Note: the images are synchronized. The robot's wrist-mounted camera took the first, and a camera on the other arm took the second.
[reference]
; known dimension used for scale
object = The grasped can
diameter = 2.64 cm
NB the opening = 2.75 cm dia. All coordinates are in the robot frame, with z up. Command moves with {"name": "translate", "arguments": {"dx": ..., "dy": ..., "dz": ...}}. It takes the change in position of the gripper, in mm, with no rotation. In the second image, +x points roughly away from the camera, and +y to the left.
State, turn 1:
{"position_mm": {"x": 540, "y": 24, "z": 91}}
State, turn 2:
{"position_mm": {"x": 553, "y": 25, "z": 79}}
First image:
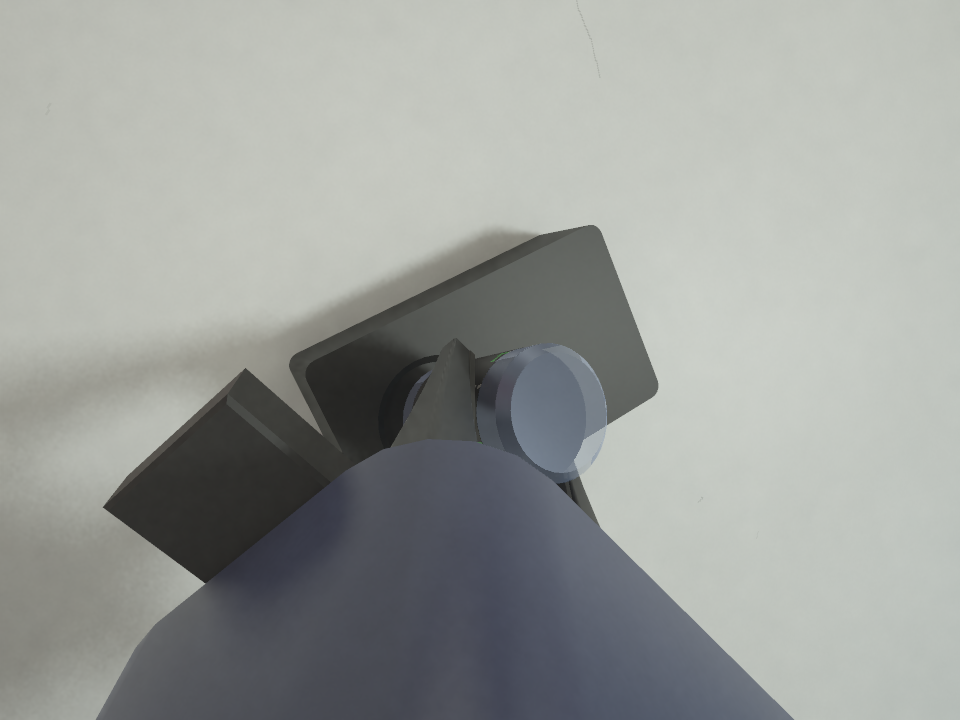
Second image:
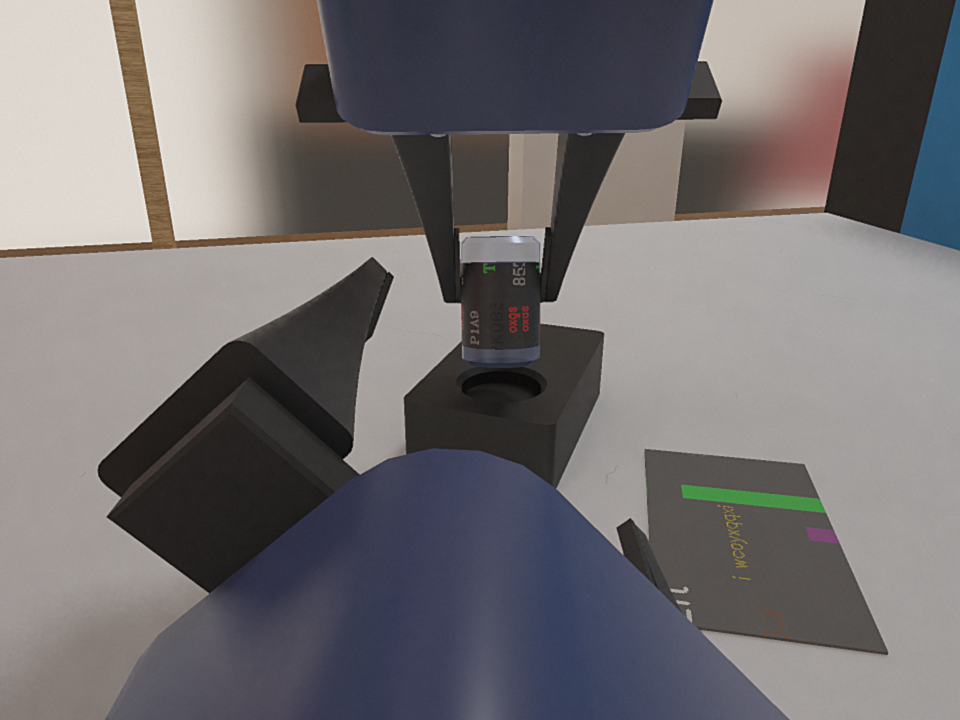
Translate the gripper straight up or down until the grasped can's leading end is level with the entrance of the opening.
{"name": "translate", "arguments": {"dx": 0, "dy": 0, "dz": -7}}
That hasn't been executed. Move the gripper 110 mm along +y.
{"name": "translate", "arguments": {"dx": 0, "dy": 110, "dz": 0}}
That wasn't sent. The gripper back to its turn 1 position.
{"name": "translate", "arguments": {"dx": -13, "dy": -1, "dz": 12}}
